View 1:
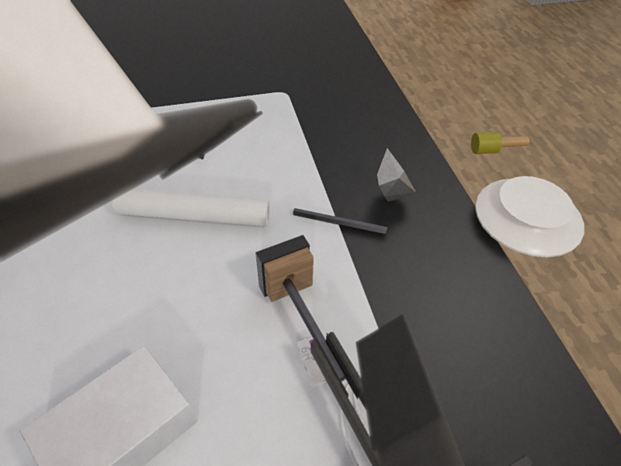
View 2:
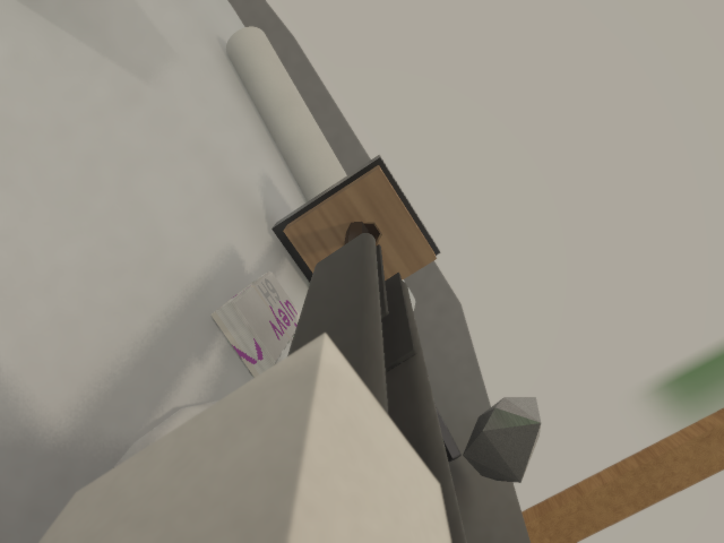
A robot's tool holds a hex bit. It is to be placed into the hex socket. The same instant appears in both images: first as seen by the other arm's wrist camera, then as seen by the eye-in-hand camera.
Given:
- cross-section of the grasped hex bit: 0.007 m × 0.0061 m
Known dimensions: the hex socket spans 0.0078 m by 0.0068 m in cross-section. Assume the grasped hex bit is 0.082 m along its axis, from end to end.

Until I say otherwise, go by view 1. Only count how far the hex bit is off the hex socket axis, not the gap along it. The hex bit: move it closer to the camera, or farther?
Closer
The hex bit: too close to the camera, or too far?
Too far
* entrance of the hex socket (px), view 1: (290, 277)
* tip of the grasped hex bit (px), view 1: (286, 281)
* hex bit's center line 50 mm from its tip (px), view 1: (318, 337)
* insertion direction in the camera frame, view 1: [-0.45, -0.68, 0.58]
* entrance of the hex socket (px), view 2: (367, 235)
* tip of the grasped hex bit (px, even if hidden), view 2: (357, 231)
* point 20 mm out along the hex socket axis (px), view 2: (368, 250)
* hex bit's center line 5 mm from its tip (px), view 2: (357, 234)
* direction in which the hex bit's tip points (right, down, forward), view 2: [0.01, -0.28, 0.96]
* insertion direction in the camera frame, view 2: [0.01, -0.28, 0.96]
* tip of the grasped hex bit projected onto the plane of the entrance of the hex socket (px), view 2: (357, 230)
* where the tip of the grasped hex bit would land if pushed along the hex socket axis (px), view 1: (286, 281)
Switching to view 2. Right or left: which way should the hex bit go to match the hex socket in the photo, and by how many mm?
Right, 3.3 mm
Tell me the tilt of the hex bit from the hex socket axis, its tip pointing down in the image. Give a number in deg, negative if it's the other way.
0
